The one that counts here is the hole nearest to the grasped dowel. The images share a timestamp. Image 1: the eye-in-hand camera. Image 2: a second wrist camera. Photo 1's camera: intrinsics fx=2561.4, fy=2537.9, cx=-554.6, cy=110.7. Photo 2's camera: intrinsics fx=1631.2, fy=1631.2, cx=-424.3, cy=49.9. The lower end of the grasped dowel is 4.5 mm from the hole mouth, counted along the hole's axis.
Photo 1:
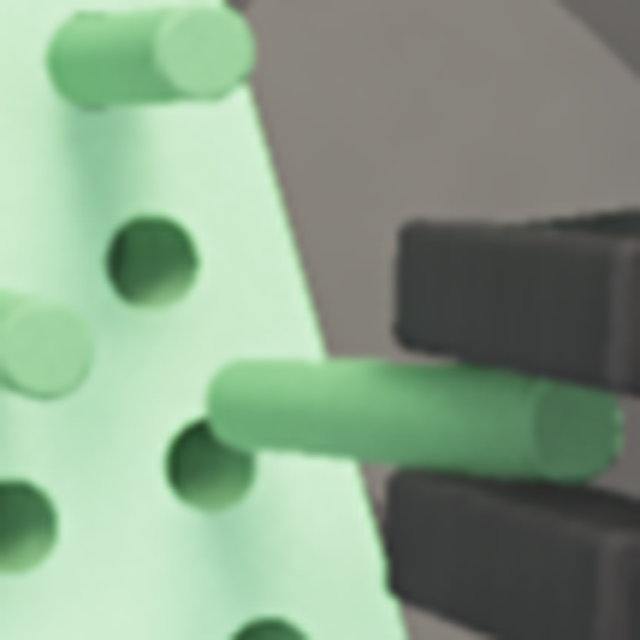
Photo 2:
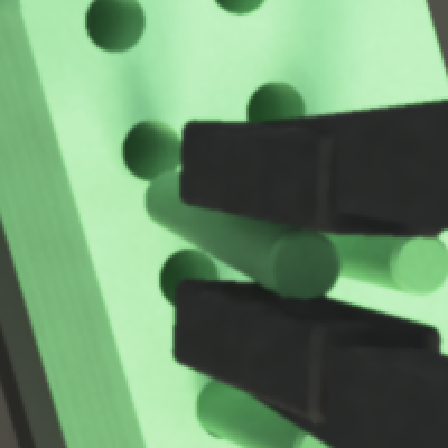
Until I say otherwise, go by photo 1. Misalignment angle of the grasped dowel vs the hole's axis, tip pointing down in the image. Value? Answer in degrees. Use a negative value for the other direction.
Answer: 6
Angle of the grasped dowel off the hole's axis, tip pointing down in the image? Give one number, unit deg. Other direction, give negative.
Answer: 6
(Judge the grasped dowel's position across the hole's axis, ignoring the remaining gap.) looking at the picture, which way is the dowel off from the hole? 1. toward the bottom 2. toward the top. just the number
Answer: 2
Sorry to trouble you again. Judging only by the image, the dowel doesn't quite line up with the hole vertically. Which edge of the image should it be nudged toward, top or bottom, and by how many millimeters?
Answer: Bottom, 4.0 mm
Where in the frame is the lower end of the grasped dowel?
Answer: (243, 403)
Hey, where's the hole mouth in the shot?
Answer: (210, 464)
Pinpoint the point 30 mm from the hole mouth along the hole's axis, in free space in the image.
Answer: (454, 550)
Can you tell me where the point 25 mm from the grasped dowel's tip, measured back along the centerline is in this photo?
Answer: (513, 422)
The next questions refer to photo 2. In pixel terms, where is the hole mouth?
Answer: (152, 150)
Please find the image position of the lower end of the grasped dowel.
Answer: (172, 199)
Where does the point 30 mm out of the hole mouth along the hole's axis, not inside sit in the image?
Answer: (327, 175)
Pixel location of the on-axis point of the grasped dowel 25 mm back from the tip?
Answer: (280, 254)
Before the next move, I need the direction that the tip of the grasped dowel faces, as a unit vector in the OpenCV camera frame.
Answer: [0.04, -0.07, 1.00]
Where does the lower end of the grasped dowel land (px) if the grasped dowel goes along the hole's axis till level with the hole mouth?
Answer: (150, 195)
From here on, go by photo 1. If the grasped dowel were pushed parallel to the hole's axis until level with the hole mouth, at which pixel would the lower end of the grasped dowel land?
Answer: (213, 395)
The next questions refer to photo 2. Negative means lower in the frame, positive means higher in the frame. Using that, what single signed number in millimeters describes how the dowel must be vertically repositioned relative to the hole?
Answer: +4.1 mm
